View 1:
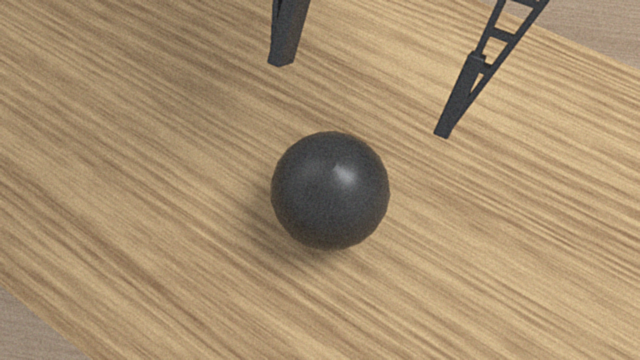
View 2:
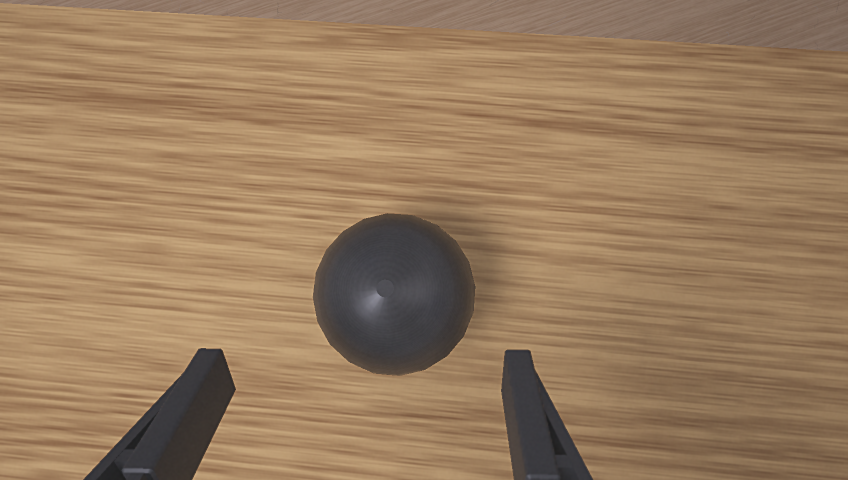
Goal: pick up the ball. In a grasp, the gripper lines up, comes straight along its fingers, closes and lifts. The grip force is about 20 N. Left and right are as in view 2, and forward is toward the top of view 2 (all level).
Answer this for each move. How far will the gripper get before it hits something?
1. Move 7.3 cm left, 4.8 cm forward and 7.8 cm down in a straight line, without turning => About 4.0 cm
